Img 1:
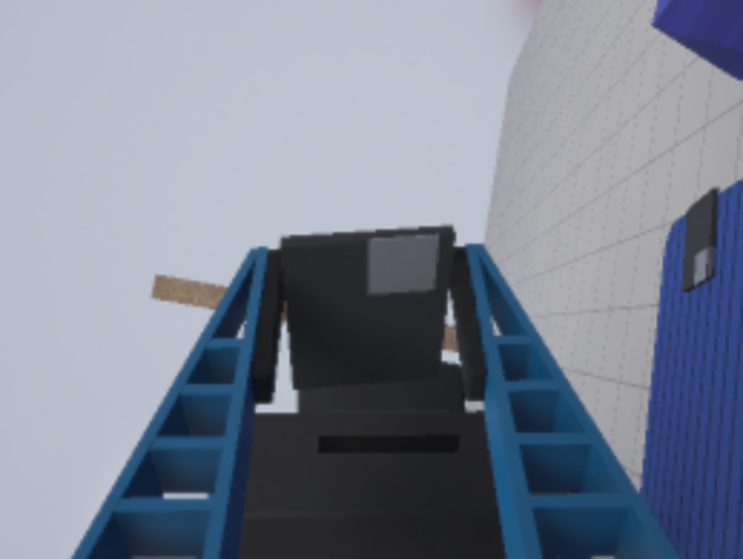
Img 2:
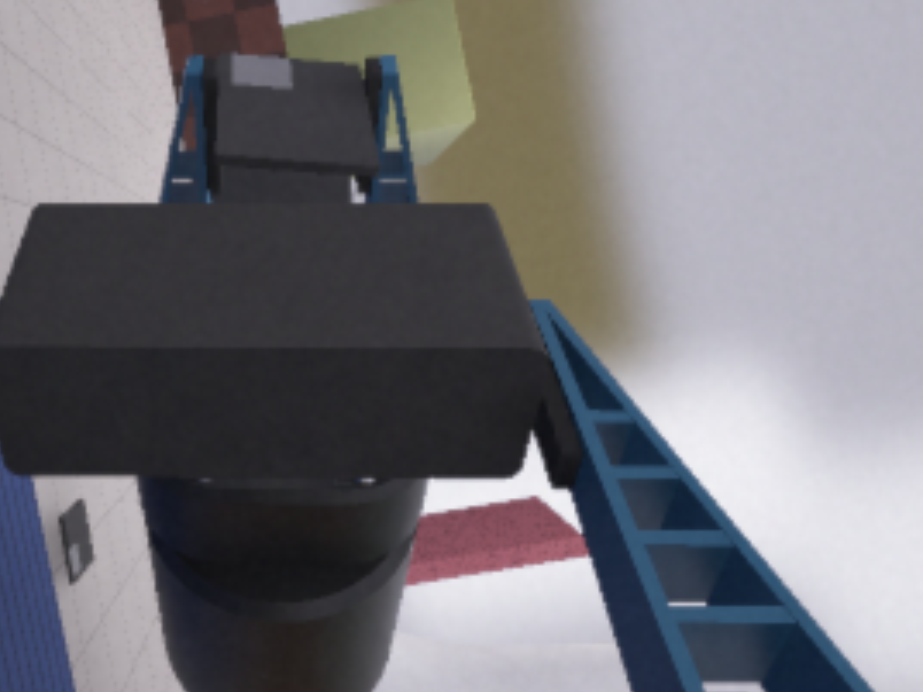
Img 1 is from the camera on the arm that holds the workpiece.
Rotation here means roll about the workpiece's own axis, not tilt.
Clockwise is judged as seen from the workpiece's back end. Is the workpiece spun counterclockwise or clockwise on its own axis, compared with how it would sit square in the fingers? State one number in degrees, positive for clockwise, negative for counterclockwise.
-6

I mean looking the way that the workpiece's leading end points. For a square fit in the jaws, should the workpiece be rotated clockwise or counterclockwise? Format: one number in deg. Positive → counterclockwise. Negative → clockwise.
-6

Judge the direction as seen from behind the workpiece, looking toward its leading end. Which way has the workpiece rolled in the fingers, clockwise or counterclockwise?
counterclockwise

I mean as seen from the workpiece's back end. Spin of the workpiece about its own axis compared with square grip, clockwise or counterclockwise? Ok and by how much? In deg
counterclockwise, 6 degrees
